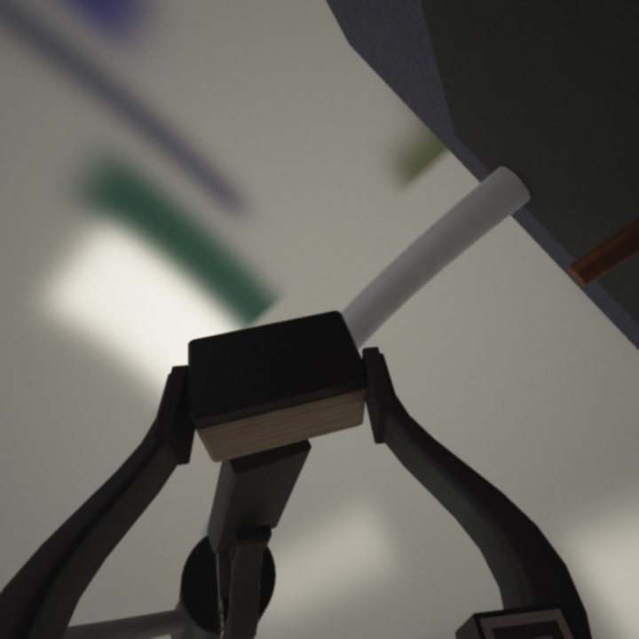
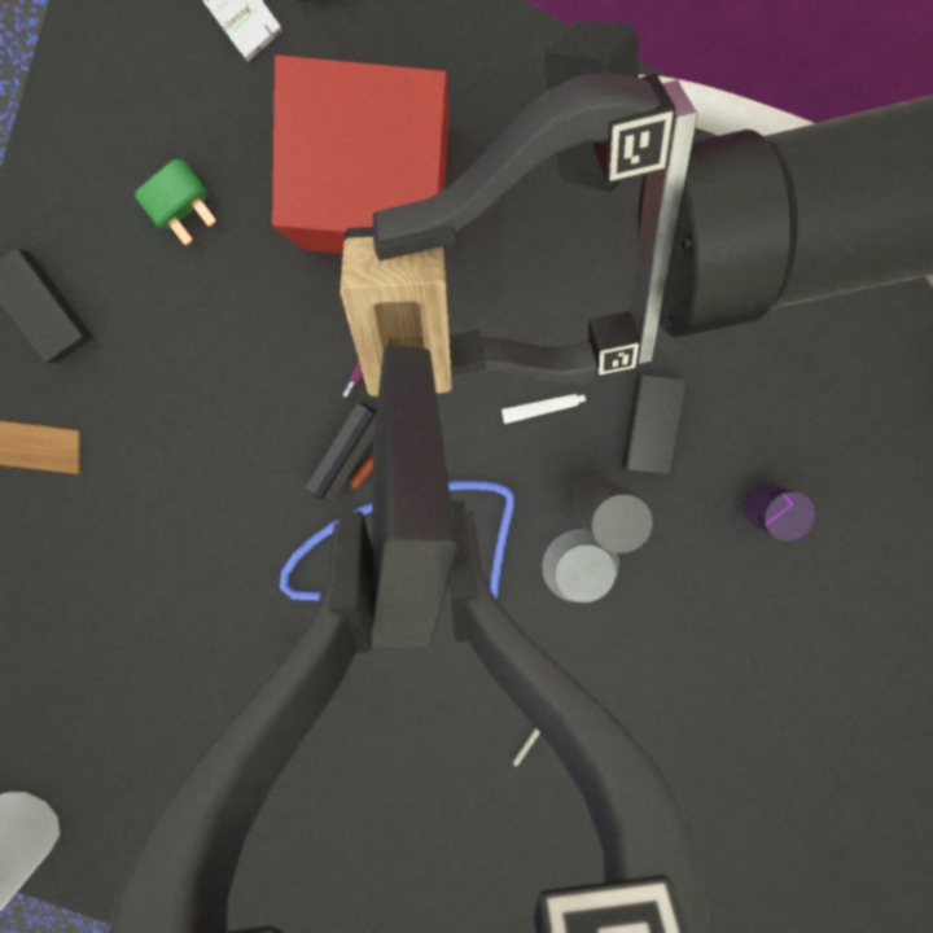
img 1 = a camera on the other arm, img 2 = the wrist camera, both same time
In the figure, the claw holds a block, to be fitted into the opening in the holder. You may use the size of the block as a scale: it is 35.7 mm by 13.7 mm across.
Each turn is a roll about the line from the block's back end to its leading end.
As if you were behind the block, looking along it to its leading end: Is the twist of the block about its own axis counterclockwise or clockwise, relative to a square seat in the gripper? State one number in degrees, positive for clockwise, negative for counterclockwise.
14
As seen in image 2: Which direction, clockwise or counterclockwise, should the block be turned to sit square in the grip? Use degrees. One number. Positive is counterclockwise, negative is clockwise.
14
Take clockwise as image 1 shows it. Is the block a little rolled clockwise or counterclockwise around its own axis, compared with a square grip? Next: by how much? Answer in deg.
counterclockwise, 14 deg
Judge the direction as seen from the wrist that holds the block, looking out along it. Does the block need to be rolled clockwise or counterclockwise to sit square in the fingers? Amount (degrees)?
counterclockwise, 14 deg
